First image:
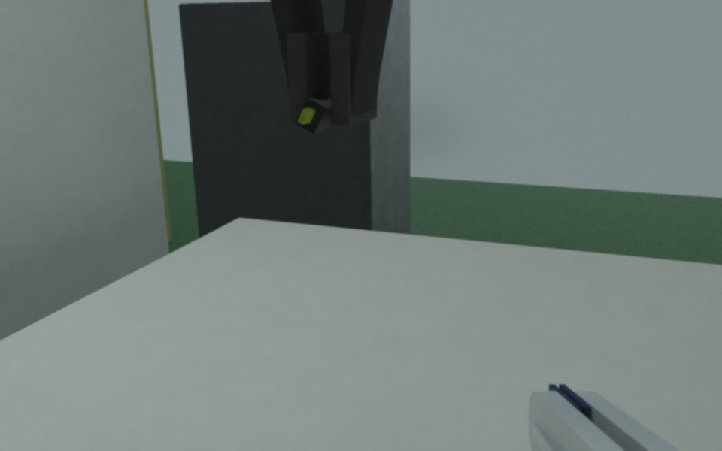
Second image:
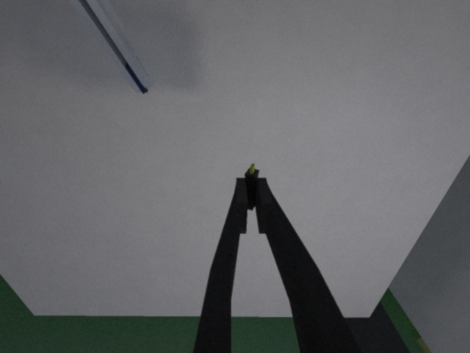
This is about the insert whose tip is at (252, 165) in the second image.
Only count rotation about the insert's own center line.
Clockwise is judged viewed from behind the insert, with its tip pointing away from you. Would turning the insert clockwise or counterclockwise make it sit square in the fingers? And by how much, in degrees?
Clockwise, 25 degrees

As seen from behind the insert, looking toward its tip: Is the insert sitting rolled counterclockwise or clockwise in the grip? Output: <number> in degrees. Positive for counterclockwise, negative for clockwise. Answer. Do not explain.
25

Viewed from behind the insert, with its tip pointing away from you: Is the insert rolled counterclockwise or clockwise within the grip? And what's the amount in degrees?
Counterclockwise, 25 degrees

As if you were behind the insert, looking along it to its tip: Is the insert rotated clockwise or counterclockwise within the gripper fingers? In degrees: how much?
Counterclockwise, 25 degrees
